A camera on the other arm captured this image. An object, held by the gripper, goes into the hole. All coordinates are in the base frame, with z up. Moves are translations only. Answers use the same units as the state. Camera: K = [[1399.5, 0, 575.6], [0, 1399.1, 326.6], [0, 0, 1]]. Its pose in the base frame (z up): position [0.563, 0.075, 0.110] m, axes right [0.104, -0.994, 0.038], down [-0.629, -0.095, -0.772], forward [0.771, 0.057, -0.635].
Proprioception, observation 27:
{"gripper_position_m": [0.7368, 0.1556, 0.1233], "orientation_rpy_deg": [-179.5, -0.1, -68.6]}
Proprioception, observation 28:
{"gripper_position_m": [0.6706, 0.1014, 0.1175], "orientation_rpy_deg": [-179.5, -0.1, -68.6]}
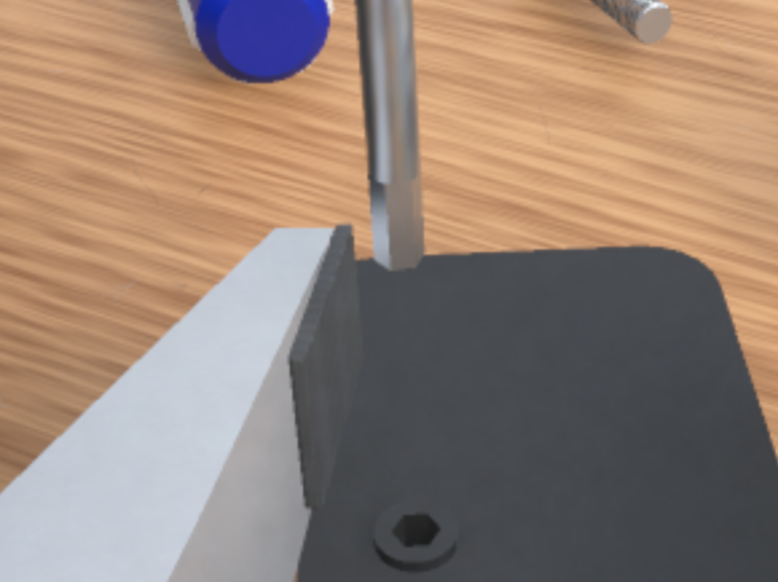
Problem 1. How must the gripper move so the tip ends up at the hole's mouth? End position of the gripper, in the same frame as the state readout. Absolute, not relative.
[0.6676, 0.1004, 0.0832]
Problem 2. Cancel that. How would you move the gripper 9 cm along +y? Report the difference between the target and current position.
[0.0000, 0.0900, 0.0000]
